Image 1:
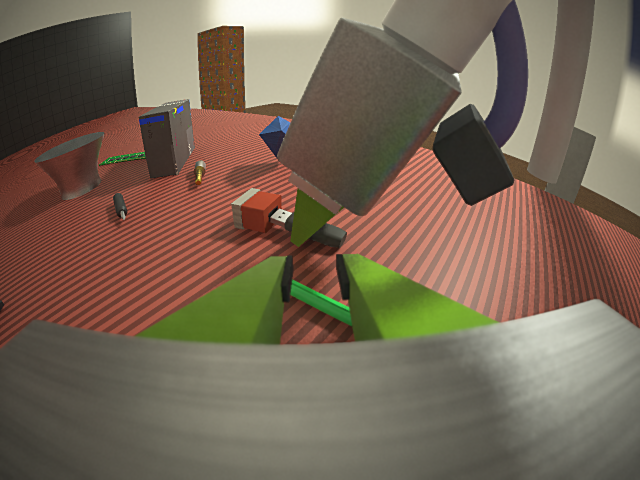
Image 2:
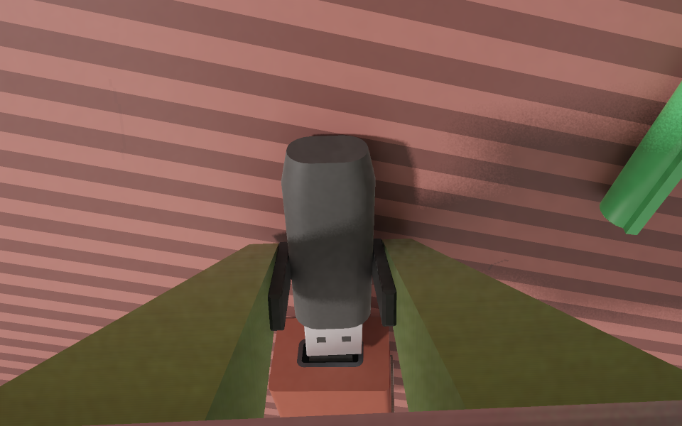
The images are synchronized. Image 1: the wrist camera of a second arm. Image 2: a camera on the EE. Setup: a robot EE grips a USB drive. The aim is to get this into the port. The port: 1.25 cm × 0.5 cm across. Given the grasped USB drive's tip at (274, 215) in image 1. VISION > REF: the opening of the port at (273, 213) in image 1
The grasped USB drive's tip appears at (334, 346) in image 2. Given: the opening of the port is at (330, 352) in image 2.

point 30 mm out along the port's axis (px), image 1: (313, 222)
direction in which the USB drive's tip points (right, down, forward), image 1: [-0.90, -0.34, 0.27]
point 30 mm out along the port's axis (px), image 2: (312, 265)
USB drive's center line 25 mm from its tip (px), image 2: (331, 267)
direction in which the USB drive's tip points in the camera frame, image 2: [0.01, 0.77, 0.64]
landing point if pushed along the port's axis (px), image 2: (334, 350)
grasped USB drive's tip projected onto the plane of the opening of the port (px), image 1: (272, 214)
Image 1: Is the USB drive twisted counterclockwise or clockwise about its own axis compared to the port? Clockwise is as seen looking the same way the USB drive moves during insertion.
counterclockwise
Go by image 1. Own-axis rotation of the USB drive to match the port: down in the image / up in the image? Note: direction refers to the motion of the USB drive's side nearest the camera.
up
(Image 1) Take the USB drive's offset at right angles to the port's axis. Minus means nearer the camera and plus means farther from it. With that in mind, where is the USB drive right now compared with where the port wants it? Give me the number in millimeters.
-0.6 mm
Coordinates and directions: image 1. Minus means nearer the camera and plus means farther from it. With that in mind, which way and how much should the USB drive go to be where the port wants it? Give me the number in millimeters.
+0.6 mm
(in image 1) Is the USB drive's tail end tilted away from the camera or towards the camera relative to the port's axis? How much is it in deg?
1° towards
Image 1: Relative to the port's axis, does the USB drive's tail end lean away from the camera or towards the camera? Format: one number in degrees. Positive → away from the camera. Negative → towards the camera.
-1
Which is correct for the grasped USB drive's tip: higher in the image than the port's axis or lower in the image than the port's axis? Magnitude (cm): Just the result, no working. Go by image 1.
0.08 cm lower
